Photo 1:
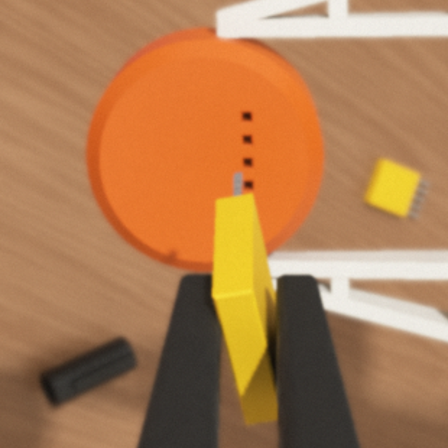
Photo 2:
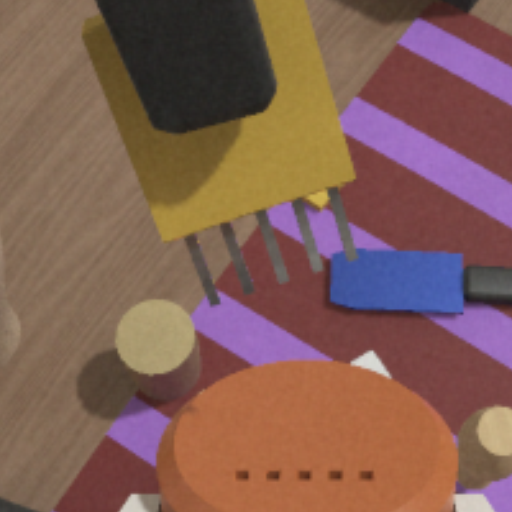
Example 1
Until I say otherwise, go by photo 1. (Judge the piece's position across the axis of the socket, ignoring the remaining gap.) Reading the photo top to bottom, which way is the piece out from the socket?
Toward the bottom

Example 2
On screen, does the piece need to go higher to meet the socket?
Yes

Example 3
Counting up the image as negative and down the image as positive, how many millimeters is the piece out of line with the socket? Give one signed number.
+1.9 mm

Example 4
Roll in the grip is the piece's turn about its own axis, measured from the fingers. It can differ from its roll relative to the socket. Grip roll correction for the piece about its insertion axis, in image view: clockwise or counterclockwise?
clockwise

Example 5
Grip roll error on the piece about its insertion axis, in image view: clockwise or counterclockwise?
counterclockwise

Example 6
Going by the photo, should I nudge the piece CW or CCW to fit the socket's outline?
Nudge it 10° CW.

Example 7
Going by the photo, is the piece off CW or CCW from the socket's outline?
It's off 10° CCW.

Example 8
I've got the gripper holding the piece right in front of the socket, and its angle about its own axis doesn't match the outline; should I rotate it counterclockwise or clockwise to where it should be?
Rotate it 10° clockwise.

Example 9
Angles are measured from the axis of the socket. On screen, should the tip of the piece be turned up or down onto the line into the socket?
down

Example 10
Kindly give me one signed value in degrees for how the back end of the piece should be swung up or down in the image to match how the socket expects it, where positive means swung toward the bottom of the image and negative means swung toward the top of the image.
-15°

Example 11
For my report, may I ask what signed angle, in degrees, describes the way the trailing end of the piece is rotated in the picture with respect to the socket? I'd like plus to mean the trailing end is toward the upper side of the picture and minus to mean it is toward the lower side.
-15°
